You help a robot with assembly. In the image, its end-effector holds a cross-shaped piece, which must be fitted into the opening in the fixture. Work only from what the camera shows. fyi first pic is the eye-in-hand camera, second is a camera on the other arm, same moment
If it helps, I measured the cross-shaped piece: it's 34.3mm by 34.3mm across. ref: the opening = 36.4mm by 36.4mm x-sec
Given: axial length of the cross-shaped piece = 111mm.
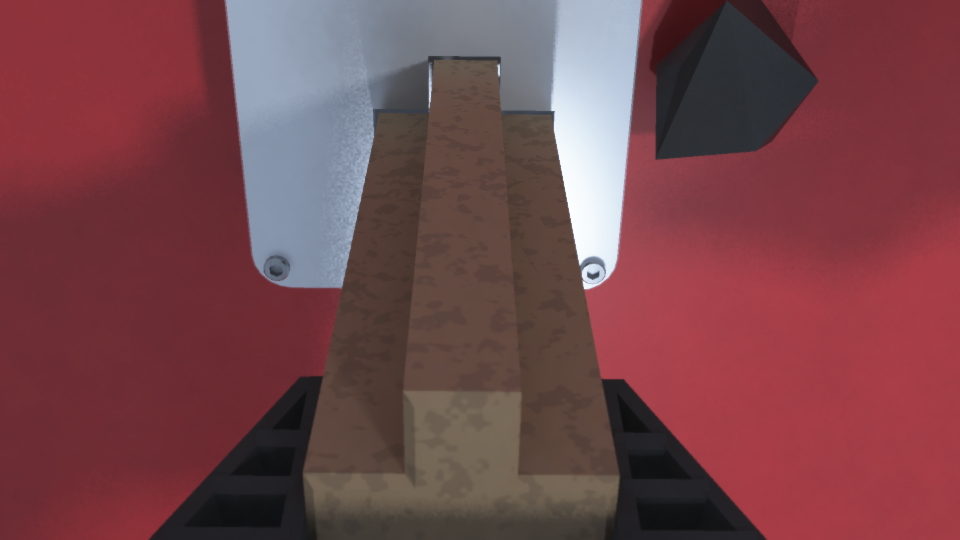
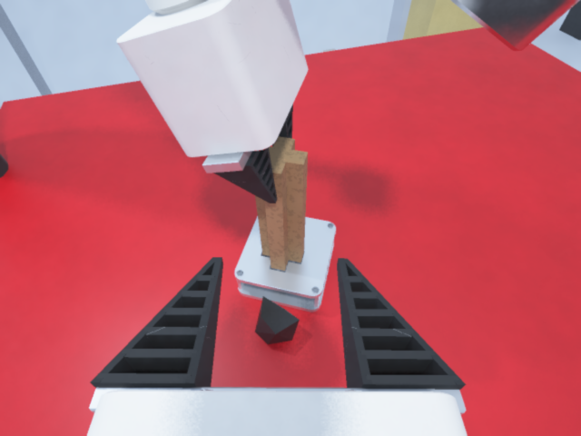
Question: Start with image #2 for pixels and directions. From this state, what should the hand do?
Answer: It's lined up and straight, so push it straight in.
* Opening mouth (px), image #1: [463, 143]
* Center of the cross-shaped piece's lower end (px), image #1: [464, 140]
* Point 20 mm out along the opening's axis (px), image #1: [463, 184]
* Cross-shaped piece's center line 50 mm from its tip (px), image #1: [463, 259]
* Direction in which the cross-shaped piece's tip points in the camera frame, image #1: [0.00, -0.49, 0.87]
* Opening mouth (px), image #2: [282, 253]
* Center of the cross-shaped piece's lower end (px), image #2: [283, 253]
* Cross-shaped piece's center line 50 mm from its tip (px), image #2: [281, 216]
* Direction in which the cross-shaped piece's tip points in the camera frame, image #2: [0.02, 0.64, 0.77]
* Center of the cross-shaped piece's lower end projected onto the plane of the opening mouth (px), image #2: [283, 253]
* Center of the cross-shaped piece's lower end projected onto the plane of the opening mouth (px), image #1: [464, 139]
